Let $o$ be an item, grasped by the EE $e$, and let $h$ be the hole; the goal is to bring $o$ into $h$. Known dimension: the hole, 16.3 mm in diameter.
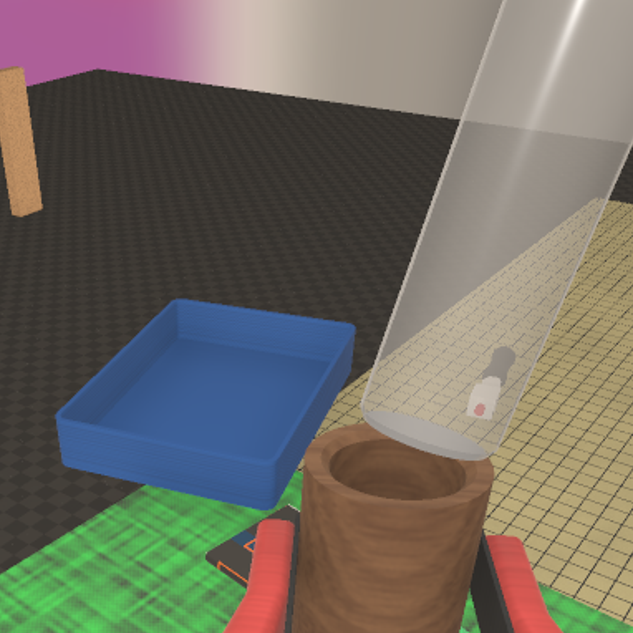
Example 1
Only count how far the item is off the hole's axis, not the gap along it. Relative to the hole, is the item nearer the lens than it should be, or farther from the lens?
Nearer
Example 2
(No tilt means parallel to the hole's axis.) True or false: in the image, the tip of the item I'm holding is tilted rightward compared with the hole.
False
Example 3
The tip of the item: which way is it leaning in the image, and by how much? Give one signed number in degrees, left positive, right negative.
12°
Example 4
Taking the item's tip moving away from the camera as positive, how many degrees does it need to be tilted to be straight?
11°
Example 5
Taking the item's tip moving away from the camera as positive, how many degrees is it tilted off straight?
-11°
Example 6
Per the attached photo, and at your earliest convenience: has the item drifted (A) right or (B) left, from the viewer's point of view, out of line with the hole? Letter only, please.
A
